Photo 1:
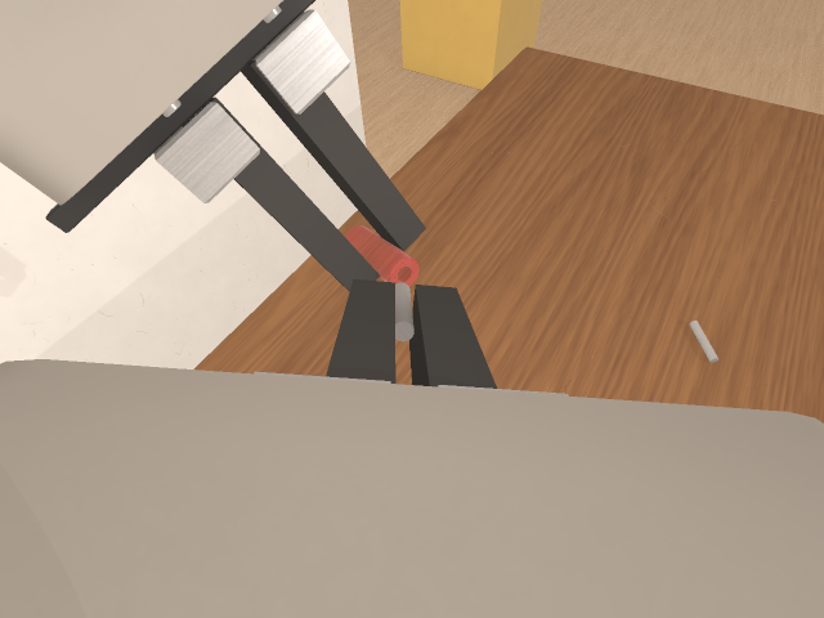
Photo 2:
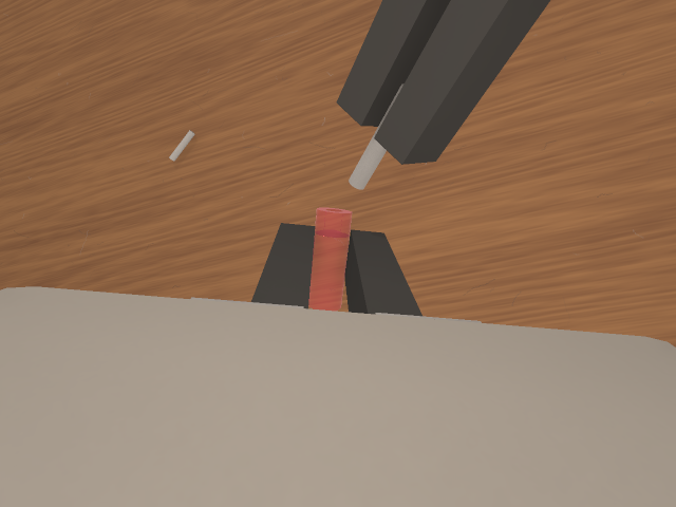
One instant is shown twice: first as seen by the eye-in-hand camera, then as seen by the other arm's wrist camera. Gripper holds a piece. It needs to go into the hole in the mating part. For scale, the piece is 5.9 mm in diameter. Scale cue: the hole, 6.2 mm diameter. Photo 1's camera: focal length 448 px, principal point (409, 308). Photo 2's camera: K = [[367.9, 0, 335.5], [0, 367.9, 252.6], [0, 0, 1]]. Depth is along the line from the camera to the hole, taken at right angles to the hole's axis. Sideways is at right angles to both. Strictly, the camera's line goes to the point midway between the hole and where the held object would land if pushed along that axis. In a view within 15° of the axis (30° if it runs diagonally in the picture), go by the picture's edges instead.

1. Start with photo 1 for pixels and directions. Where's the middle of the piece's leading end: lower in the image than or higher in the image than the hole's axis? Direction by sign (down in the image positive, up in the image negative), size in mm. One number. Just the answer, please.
5.3
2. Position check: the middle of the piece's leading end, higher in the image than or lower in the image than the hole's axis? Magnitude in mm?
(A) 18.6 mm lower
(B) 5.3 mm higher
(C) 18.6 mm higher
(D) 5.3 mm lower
D
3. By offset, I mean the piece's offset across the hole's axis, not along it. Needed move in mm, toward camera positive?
-6.1 mm
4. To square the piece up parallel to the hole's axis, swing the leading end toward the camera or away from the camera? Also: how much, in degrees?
toward, 31.1°
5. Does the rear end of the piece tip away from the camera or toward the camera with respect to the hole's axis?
toward
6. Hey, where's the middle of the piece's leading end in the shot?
(401, 290)
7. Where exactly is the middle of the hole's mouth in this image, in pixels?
(404, 274)
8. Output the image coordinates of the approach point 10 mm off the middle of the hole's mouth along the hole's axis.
(420, 285)
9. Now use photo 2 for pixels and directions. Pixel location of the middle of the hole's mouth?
(334, 210)
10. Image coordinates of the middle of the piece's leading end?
(356, 183)
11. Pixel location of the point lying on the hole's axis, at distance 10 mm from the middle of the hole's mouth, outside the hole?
(337, 182)
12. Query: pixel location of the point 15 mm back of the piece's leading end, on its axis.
(378, 146)
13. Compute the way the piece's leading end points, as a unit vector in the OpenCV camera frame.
[-0.42, 0.67, 0.62]
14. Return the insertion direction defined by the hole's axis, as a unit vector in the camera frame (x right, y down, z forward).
[-0.10, 0.97, 0.23]
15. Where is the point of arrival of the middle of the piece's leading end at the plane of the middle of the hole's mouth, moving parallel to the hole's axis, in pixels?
(353, 214)
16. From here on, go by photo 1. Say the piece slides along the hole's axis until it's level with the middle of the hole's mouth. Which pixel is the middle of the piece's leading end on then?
(385, 278)
